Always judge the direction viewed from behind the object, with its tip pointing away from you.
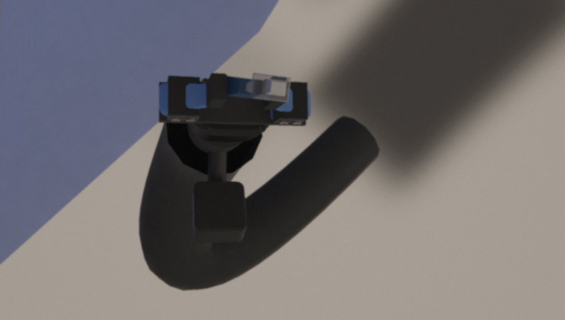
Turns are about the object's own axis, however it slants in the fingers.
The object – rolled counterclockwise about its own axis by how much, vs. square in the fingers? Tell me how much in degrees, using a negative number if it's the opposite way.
4.4
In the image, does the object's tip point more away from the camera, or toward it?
toward
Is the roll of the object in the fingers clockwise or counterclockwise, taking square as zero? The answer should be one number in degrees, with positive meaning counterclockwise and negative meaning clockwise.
4.4
